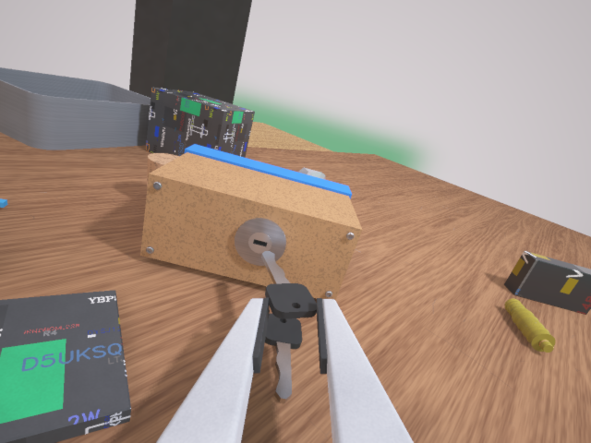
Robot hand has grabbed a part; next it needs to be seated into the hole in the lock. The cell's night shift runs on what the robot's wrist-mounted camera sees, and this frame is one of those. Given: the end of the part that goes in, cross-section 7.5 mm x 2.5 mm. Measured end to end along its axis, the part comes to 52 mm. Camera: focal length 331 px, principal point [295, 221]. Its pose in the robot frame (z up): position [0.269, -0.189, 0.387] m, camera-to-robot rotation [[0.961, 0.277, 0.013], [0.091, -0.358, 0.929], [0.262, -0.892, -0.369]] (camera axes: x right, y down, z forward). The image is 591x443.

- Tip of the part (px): [266, 252]
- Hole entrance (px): [260, 243]
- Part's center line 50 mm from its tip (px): [296, 311]
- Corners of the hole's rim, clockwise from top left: [254, 239], [267, 242], [266, 246], [252, 243]
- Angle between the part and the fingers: 21°
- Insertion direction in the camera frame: [0.03, -0.38, 0.93]
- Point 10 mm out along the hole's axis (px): [257, 251]
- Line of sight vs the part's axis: 34°
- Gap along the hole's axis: 8 mm
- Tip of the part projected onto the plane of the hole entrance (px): [268, 246]
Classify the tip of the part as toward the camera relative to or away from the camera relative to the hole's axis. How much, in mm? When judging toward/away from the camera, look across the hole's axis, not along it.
Away, 1 mm
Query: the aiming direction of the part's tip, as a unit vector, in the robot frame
[-0.42, 0.91, -0.02]
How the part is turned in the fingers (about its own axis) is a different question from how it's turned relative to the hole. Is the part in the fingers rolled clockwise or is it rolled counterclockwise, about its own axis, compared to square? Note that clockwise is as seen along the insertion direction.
Clockwise
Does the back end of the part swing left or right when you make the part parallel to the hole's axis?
Left
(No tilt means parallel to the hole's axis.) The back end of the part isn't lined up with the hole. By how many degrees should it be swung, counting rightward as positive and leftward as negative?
-21°
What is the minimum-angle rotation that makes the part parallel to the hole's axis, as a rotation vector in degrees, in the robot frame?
[1, 0, -21]
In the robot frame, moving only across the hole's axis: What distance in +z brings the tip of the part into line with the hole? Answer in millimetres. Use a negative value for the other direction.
1
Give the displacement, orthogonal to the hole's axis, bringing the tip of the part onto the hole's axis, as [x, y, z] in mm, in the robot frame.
[-5.1, -0.3, 0.7]
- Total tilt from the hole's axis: 21°
